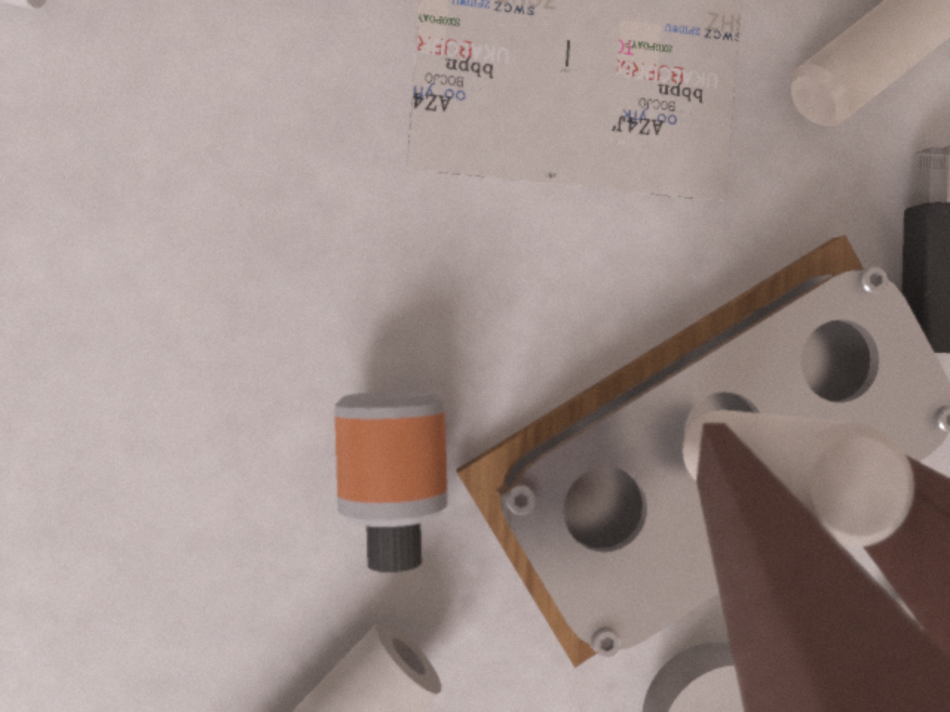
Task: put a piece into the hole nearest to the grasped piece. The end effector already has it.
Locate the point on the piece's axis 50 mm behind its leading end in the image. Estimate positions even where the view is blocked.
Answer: [831, 479]
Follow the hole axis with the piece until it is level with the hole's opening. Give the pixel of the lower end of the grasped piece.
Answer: [702, 444]
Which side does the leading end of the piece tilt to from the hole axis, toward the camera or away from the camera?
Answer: Away
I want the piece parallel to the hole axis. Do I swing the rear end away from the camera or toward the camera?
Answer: Away
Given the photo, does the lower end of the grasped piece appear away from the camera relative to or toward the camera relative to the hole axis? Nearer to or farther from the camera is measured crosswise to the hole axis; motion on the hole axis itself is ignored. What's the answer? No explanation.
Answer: Toward
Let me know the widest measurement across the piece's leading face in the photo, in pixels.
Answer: 63 px
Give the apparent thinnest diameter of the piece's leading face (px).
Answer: 62 px
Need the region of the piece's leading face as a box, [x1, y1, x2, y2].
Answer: [689, 418, 751, 481]
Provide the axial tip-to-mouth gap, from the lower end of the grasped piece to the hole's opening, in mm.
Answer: 9.6 mm
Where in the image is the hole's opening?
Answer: [724, 434]
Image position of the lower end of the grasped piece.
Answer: [720, 450]
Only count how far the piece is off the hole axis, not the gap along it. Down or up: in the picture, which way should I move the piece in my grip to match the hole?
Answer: up
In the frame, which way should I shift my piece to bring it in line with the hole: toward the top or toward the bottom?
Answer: top
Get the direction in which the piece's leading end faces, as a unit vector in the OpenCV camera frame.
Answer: [0.00, 0.04, 1.00]
